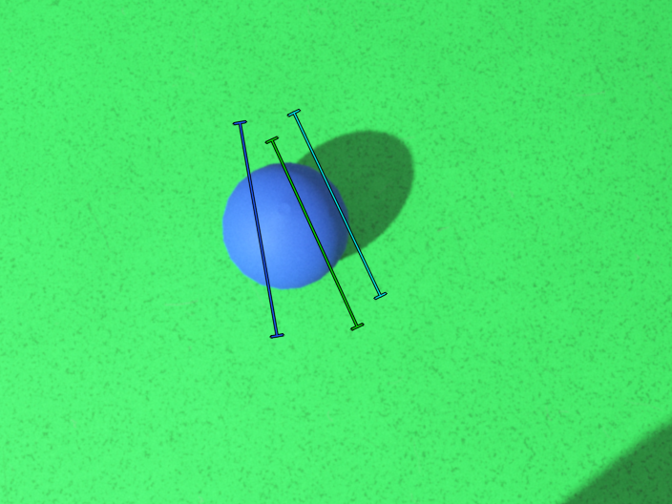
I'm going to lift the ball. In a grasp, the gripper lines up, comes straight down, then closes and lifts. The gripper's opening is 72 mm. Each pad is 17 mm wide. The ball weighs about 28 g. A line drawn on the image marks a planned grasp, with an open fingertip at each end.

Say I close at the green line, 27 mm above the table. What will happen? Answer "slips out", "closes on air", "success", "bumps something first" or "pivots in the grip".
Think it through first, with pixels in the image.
Open fingertips: (271, 140) and (357, 326)
Way in: clear.
The fingers overlap it by 17 mm from their tips.
Width at the pads: 42 mm
Once gripped, the pads press on it about 10° from head-on.
Weight: about 28 g
Center of mass: (286, 226), 8 mm horizontally from the middle of where it's gripped
The pads can hold that.
Answer: success
